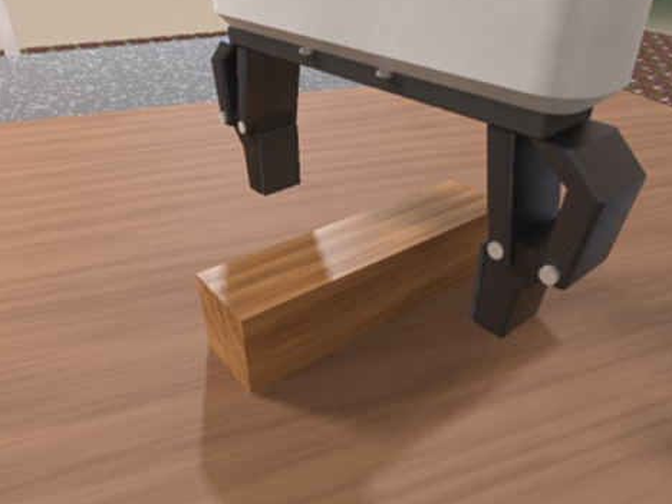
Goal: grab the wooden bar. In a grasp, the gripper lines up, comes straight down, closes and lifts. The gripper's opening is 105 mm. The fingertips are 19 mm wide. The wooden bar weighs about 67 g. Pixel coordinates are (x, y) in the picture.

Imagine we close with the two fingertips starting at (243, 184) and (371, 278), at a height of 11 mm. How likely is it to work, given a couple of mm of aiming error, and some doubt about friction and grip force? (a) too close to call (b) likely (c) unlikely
c
